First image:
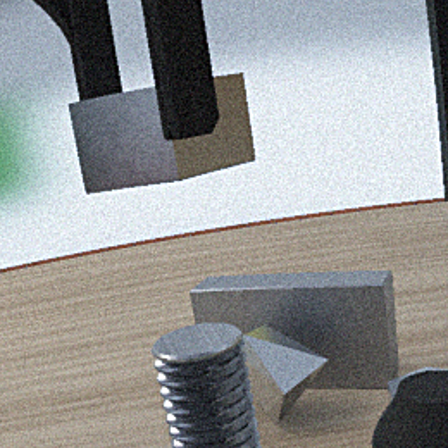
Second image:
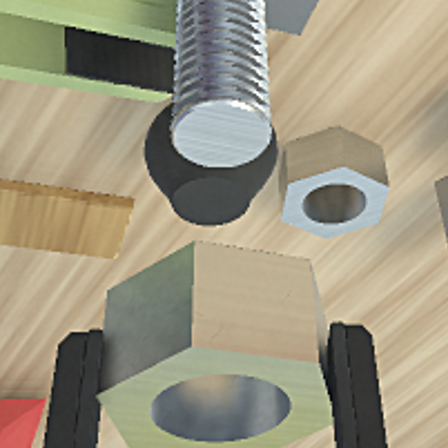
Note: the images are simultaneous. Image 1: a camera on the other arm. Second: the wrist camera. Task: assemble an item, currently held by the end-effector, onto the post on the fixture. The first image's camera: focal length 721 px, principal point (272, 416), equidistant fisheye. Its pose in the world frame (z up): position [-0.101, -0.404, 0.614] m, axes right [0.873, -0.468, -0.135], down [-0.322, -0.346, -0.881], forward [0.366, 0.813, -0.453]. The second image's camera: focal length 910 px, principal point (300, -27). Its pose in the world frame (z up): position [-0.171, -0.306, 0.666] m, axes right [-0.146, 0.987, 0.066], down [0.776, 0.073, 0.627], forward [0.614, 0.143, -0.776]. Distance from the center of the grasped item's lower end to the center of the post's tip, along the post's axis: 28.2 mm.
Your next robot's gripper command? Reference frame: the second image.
It's lined up and straight, so guide it straight on.
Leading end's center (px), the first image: (165, 172)
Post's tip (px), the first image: (196, 338)
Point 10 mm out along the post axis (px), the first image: (185, 281)
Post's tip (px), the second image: (221, 137)
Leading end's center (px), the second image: (220, 304)
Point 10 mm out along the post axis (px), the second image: (221, 190)
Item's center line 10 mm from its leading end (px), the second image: (220, 380)
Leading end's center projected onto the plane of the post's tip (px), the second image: (221, 137)
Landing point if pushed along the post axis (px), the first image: (196, 338)
